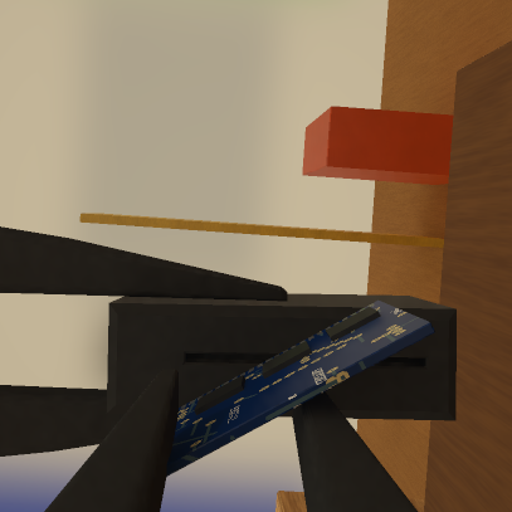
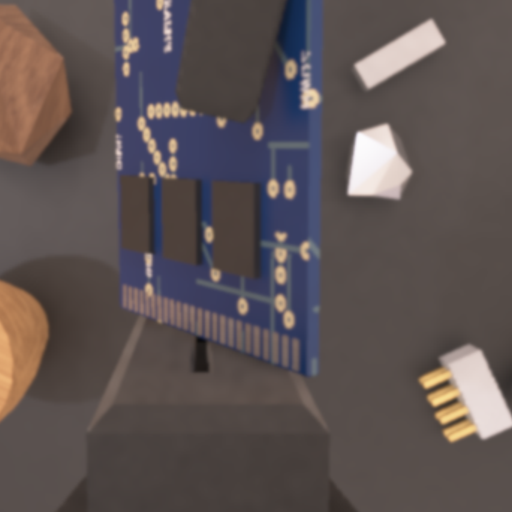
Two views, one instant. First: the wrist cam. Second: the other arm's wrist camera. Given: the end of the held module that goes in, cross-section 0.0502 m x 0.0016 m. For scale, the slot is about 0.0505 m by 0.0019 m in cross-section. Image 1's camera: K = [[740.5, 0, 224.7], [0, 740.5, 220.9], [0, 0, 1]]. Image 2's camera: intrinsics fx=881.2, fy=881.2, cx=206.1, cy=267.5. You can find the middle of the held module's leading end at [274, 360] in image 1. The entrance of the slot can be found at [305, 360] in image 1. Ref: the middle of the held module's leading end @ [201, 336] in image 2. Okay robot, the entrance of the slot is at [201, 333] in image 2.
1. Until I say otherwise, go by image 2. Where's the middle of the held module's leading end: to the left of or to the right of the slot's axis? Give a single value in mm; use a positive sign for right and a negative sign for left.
0.1
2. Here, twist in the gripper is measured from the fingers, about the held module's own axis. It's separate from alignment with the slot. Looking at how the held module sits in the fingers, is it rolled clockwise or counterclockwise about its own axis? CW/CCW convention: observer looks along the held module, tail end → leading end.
counterclockwise
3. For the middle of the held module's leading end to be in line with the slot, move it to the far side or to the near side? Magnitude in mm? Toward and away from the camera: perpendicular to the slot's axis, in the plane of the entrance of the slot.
far side, 6.6 mm
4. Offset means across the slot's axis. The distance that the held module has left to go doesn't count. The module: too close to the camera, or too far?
Too close
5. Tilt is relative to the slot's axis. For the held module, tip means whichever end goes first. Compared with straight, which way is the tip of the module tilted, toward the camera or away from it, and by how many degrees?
Away from the camera, 2.1°
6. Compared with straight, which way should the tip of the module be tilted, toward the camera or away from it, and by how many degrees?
Toward the camera, 2.1°
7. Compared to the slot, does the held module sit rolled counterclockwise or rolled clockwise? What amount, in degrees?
counterclockwise, 29.5°
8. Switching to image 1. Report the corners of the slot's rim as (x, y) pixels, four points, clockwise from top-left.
[186, 353], [425, 358], [425, 367], [186, 362]
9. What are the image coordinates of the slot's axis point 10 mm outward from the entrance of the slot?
[310, 368]
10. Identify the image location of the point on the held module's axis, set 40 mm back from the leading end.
[277, 398]
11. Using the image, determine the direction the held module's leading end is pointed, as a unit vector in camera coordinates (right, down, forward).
[0.05, 0.04, 1.00]
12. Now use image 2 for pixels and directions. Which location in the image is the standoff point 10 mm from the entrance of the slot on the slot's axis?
[201, 264]
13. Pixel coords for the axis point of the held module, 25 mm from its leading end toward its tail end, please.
[200, 150]
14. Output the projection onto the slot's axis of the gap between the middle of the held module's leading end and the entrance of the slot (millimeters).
0.9 mm
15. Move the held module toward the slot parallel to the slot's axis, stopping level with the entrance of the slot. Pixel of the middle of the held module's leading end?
[201, 342]
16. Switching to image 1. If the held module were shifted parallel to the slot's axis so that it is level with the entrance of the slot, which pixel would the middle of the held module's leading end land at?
[273, 360]
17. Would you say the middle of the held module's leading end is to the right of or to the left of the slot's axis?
left
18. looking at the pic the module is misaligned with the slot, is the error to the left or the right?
to the left
